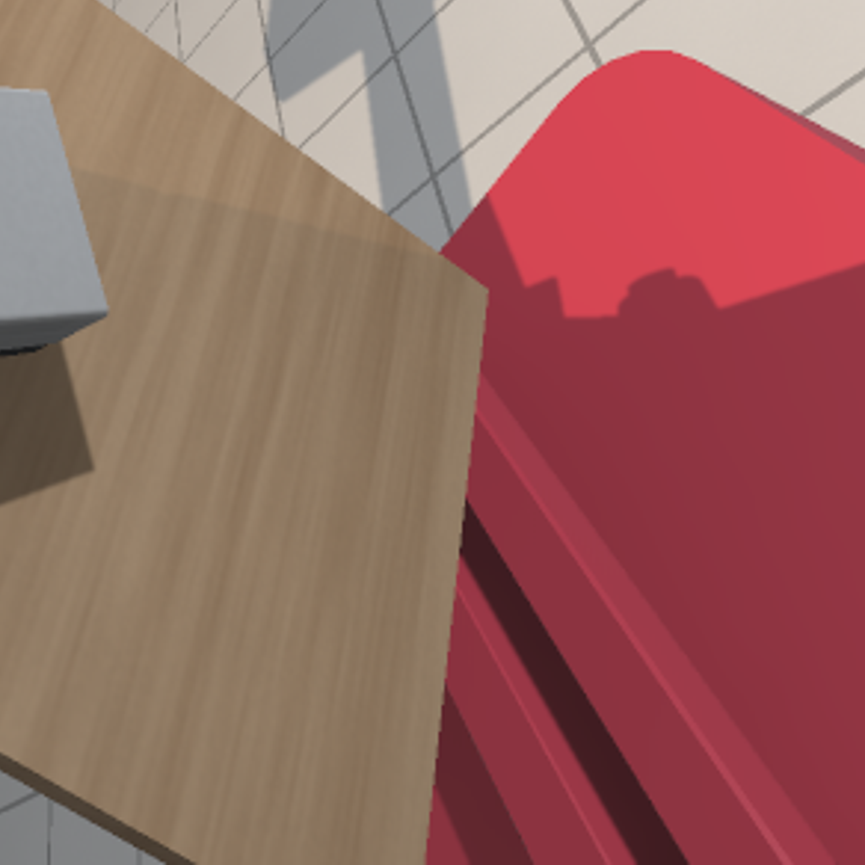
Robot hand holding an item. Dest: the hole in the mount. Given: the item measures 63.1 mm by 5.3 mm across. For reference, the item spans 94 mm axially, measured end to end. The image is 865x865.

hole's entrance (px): (501, 612)
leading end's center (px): (434, 575)
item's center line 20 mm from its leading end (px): (267, 464)
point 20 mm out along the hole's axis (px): (327, 554)
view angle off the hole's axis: 45°
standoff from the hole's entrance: 9 mm
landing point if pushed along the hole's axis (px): (510, 600)
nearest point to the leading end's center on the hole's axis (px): (425, 587)
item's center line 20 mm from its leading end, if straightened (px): (252, 514)

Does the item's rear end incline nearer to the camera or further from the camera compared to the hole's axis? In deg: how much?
further, 1°

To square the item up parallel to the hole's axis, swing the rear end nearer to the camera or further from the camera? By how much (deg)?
nearer, 1°

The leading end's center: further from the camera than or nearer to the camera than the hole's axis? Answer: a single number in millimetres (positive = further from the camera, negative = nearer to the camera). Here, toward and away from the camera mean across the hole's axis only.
-1

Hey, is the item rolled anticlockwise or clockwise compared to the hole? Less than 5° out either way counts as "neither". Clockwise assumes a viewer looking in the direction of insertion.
clockwise

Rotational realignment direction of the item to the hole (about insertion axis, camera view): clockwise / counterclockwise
counterclockwise

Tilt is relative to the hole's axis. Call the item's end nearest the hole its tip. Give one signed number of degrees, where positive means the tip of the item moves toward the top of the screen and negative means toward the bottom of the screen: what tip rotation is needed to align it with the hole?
13

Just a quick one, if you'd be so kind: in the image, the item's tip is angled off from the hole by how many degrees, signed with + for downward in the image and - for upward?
+13°

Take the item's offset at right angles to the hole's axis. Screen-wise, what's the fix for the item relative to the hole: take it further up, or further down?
Take it further down on the screen.

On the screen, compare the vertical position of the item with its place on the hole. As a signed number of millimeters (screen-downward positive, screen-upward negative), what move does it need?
+1 mm
